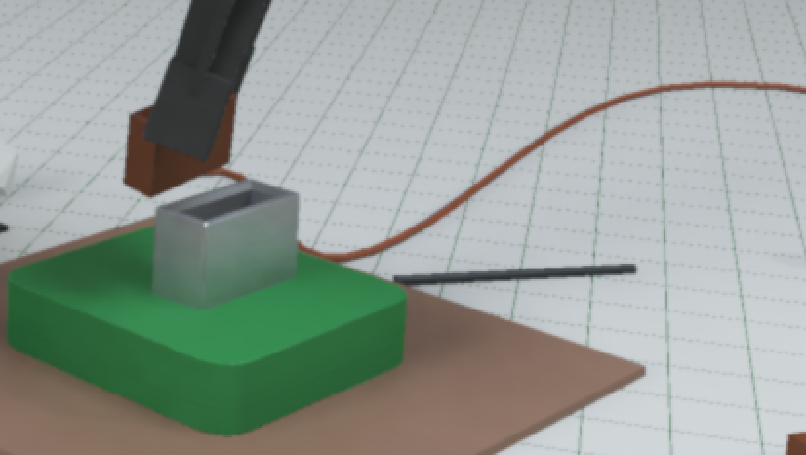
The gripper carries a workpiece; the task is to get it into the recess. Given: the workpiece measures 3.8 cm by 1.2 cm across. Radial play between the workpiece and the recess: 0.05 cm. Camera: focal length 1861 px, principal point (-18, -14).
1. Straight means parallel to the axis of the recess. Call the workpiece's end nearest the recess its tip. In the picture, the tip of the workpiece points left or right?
left

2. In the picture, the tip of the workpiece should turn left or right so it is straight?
right

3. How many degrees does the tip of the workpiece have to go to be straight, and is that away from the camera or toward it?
11°, toward the camera

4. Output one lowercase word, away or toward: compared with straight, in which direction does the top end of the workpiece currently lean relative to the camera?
toward

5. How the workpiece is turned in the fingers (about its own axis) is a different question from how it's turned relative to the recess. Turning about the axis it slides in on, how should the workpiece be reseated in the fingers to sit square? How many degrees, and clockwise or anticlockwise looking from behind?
31 degrees anticlockwise

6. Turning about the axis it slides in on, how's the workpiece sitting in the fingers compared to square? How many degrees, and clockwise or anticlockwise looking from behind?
31 degrees clockwise

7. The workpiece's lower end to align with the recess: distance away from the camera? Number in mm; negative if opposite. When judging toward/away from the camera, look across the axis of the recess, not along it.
10.0

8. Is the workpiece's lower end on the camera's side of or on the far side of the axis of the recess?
Camera's side

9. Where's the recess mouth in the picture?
(228, 200)

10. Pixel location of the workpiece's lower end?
(177, 175)

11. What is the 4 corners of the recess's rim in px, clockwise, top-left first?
(173, 207), (251, 183), (282, 192), (204, 217)

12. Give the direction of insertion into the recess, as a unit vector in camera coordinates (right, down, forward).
[-0.01, 0.98, 0.21]

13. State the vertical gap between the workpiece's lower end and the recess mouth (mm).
10.6 mm

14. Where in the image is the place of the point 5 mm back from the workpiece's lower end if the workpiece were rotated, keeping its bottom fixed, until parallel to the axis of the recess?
(177, 160)

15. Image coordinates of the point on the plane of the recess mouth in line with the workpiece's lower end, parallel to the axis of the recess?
(175, 207)
